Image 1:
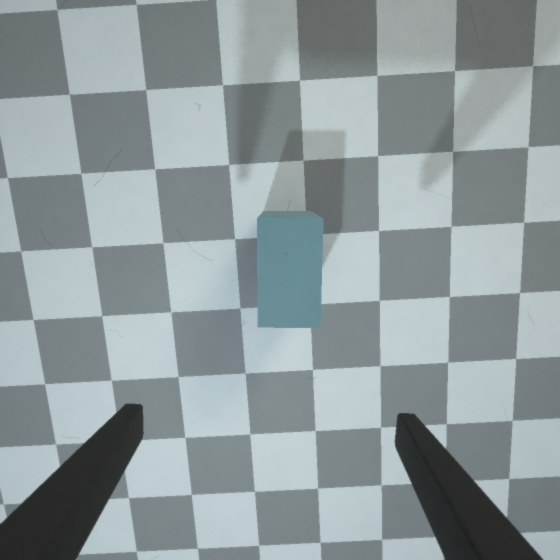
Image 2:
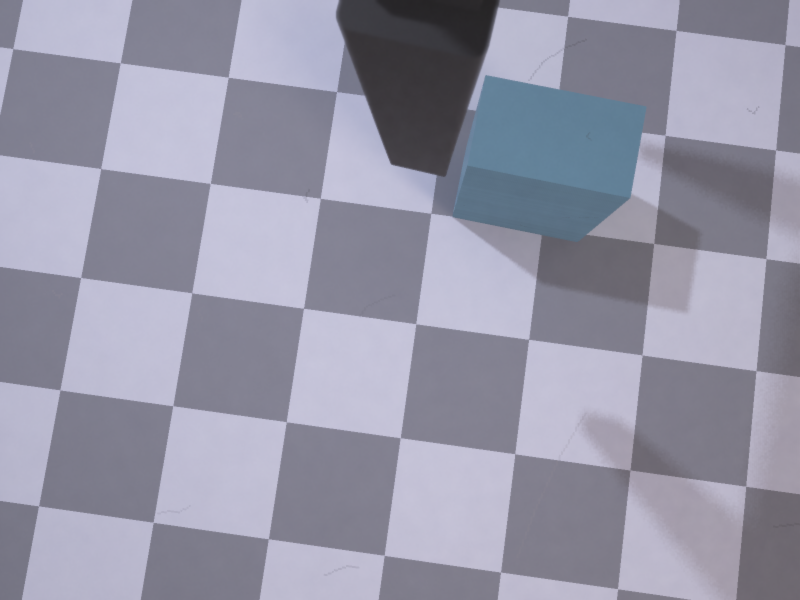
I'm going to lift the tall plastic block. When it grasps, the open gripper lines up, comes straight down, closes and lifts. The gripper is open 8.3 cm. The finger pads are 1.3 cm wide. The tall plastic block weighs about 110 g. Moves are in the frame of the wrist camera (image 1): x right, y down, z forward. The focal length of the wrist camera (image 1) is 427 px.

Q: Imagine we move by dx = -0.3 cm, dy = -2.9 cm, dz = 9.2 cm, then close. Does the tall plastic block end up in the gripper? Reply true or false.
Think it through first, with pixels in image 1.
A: Open fingertips: (191, 310) and (343, 316)
Their height above the table: 4.8 cm
Way in: clear.
The fingers overlap it by 2.7 cm from their tips.
Width at the pads: 3.1 cm
Once gripped, the pads press on it about 5° from head-on.
Weight: about 110 g
Center of mass: (288, 261), 2.5 cm horizontally from the middle of where it's gripped
The pads can hold that.
Answer: true
